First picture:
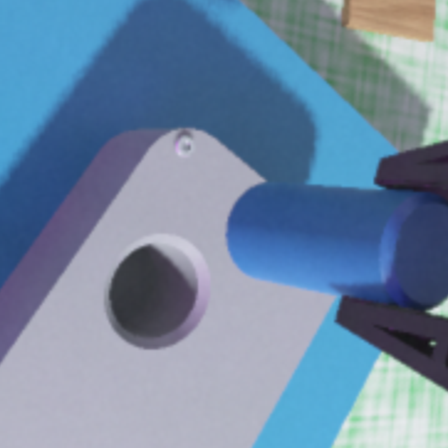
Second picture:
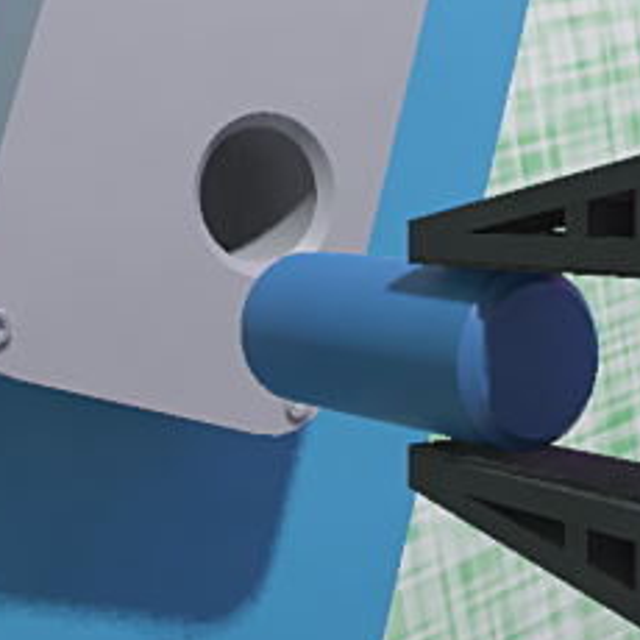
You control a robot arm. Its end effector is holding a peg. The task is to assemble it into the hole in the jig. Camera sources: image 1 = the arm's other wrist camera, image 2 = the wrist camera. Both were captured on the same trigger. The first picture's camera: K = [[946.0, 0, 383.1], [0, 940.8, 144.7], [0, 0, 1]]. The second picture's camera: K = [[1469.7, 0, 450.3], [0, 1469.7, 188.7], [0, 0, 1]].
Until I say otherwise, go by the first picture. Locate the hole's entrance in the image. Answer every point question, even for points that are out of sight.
(159, 291)
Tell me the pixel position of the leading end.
(263, 230)
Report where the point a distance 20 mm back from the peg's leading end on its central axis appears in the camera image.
(329, 239)
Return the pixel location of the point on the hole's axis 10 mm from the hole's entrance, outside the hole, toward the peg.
(183, 297)
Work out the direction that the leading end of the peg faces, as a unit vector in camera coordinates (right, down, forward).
[-0.66, -0.01, 0.75]
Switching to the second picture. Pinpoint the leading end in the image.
(300, 325)
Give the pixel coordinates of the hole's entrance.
(266, 194)
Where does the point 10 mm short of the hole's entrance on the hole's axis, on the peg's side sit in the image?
(307, 195)
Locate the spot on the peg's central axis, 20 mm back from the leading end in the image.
(393, 339)
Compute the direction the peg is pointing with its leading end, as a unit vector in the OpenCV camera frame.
[-0.60, 0.00, 0.80]
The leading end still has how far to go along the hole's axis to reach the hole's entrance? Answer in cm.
1.90 cm
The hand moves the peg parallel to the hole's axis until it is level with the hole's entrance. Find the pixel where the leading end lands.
(221, 315)
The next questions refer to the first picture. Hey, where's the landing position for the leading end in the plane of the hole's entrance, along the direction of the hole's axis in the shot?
(214, 223)
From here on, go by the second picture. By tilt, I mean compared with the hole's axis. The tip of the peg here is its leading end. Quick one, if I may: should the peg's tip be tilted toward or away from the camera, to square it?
Toward
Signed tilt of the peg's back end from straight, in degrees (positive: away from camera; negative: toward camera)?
-2°
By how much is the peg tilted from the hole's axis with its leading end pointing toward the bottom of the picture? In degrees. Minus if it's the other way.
0
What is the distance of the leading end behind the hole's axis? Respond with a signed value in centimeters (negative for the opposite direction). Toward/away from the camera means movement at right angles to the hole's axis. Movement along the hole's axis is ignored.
-0.57
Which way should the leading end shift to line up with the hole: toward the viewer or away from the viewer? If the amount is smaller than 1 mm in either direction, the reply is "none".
Away
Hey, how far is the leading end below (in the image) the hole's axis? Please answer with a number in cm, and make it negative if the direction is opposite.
1.65
